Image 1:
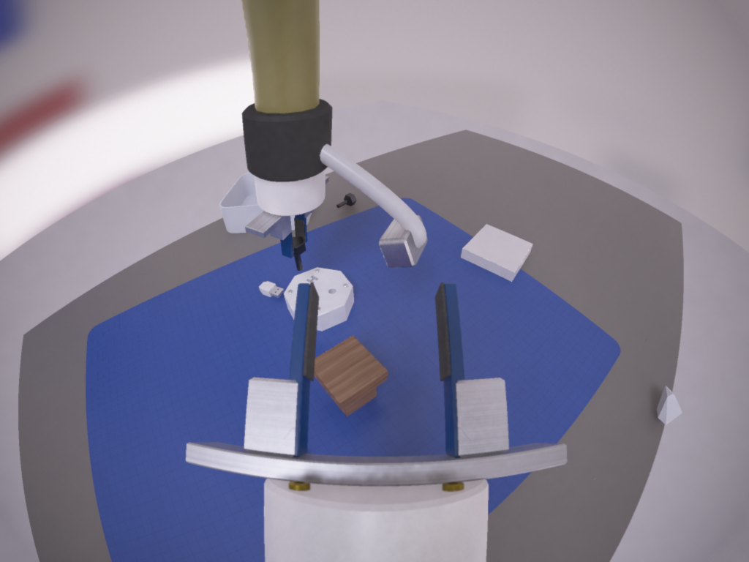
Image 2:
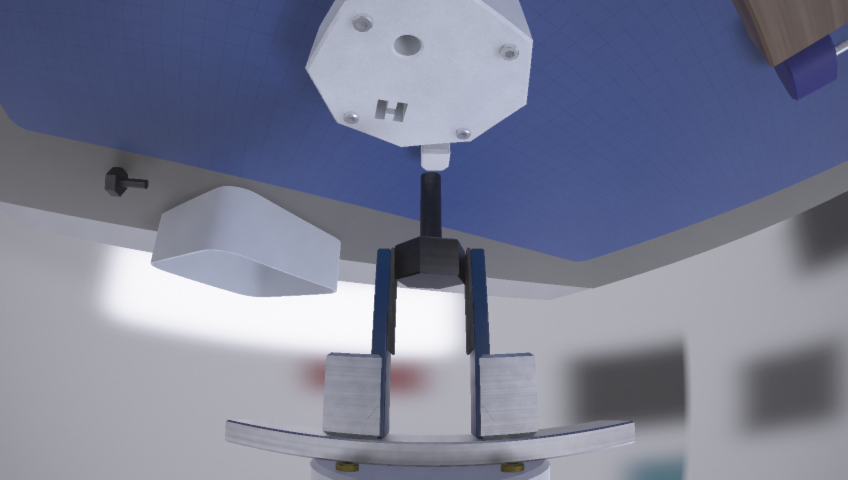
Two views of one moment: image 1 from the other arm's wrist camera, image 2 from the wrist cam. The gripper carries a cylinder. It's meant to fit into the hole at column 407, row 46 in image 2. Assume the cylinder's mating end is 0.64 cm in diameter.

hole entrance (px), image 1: (332, 290)
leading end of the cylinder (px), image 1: (300, 268)
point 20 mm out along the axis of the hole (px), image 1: (330, 276)
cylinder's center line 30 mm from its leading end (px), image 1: (294, 244)
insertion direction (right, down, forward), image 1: [0.02, 0.75, 0.66]
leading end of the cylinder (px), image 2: (430, 177)
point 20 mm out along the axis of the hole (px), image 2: (404, 95)
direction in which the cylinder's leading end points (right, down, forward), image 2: [0.01, -0.94, 0.34]
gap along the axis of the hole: 26 mm
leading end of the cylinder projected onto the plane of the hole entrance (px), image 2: (430, 115)
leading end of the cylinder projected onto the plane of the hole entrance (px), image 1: (303, 287)
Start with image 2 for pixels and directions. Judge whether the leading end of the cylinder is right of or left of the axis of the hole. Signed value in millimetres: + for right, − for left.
8
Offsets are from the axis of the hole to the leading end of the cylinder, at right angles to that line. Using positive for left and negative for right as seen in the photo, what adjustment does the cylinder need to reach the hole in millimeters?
+8 mm
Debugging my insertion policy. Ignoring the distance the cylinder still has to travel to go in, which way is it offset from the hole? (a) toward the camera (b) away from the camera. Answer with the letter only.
b
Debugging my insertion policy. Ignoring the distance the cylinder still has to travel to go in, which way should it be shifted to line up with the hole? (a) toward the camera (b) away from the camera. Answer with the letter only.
a
